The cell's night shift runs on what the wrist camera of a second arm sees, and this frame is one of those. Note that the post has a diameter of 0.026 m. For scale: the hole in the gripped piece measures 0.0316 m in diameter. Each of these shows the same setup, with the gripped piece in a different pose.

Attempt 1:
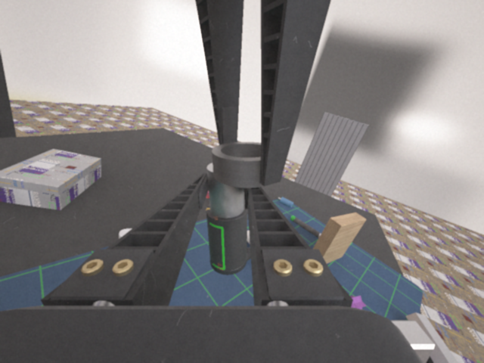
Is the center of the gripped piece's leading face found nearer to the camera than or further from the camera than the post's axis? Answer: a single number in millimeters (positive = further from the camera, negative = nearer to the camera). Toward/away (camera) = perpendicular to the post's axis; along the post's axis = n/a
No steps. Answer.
-14
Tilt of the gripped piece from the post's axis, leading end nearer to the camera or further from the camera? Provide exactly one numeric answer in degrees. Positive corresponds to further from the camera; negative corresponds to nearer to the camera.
0.0
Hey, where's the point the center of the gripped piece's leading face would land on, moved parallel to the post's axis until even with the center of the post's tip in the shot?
[246, 173]

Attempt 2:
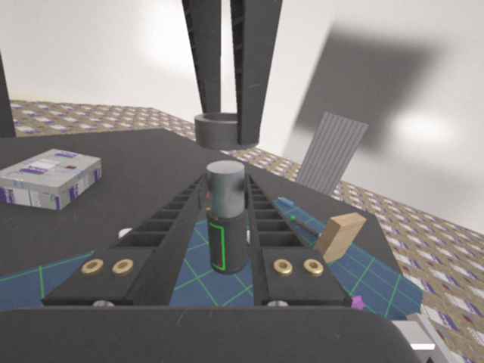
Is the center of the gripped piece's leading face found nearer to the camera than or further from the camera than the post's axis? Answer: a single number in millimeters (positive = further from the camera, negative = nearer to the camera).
1
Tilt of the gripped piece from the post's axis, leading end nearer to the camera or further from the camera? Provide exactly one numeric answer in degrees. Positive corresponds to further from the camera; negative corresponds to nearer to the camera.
2.2
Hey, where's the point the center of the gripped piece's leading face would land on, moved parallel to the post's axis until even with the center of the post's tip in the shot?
[228, 166]
